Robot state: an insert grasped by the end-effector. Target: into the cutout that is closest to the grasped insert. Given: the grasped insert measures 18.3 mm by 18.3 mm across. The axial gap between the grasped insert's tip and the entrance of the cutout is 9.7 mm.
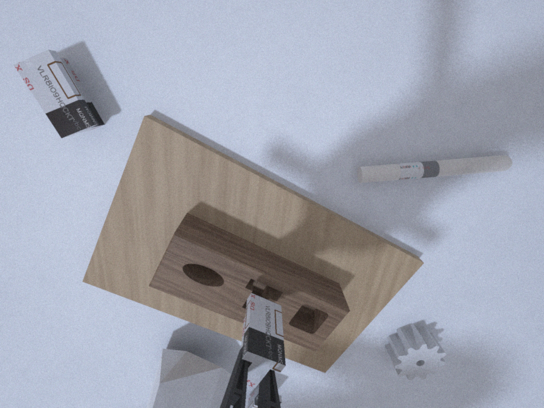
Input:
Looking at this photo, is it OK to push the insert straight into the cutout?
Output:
Yes. It's lined up and straight, so slide it straight in.

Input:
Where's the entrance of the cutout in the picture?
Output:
(258, 298)

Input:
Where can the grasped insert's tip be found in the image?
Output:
(258, 311)

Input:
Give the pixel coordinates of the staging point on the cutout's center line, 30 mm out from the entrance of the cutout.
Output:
(257, 342)

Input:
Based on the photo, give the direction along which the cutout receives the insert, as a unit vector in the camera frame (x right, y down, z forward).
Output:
[-0.03, -0.38, 0.93]

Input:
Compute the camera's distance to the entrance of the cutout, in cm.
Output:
16.8 cm

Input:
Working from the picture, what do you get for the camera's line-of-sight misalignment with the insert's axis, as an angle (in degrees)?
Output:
44

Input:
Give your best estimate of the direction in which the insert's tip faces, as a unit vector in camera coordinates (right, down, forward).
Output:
[-0.03, -0.37, 0.93]

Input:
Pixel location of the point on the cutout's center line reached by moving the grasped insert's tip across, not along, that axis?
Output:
(258, 311)

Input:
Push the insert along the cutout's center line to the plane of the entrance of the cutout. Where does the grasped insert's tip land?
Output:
(258, 298)

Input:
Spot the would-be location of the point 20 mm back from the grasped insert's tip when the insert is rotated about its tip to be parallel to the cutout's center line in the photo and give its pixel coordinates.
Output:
(257, 342)
